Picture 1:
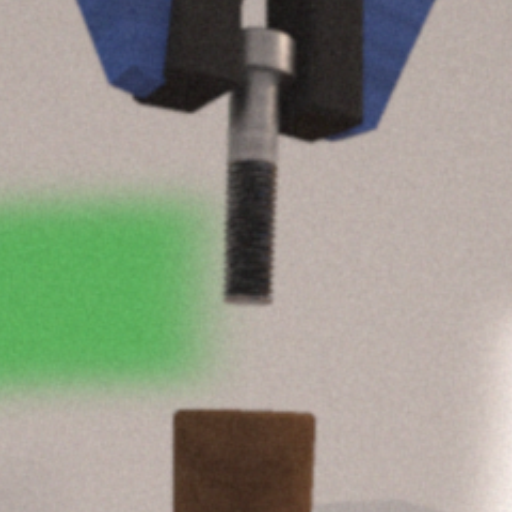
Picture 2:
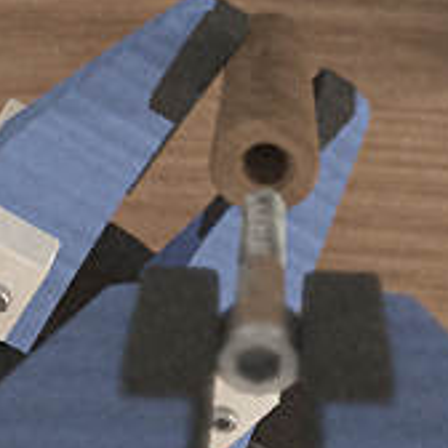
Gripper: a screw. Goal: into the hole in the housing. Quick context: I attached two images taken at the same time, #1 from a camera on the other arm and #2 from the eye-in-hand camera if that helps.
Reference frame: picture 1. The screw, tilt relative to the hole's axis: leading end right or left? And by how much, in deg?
0.0°
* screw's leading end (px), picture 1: (248, 302)
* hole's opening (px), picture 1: (244, 410)
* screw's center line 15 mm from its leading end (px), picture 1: (253, 126)
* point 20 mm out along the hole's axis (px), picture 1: (252, 165)
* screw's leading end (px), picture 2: (263, 207)
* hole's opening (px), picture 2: (264, 167)
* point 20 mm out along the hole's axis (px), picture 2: (261, 274)
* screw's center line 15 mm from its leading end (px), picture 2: (260, 299)
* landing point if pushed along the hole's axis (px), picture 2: (264, 167)
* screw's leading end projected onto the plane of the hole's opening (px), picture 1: (244, 410)
